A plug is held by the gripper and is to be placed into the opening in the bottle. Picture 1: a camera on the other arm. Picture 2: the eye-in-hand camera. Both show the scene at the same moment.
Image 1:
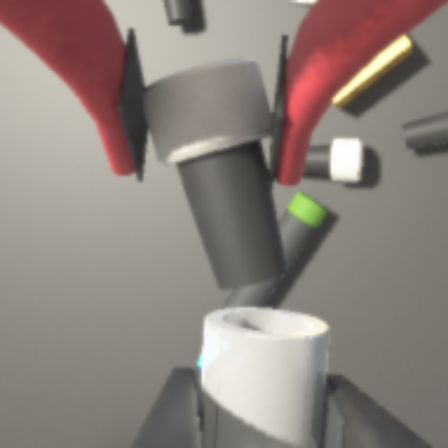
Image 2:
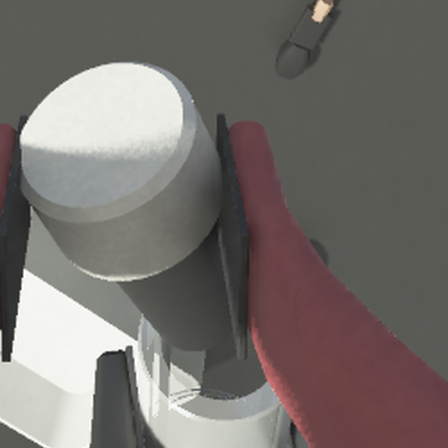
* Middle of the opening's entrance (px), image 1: [267, 321]
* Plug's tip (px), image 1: [252, 278]
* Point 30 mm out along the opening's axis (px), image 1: [281, 128]
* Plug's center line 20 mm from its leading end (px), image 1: [219, 155]
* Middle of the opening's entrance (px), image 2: [220, 340]
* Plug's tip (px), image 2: [198, 303]
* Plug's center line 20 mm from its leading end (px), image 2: [143, 206]
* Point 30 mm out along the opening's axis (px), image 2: [235, 189]
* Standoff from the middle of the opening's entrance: 6.3 mm
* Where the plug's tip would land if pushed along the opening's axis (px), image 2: [196, 332]
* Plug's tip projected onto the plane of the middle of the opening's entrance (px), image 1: [249, 318]

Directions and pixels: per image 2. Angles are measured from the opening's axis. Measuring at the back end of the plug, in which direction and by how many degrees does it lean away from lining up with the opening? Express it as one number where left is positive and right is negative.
+19°

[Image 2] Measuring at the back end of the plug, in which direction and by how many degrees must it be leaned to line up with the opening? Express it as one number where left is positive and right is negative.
-19°

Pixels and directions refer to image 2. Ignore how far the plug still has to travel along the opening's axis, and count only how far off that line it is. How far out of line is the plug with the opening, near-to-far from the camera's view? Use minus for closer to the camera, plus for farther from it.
+0.7 mm

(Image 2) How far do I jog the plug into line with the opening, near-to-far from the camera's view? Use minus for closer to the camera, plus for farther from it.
-0.7 mm

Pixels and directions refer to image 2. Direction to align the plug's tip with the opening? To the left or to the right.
Right

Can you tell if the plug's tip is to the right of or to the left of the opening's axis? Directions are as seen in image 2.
Left
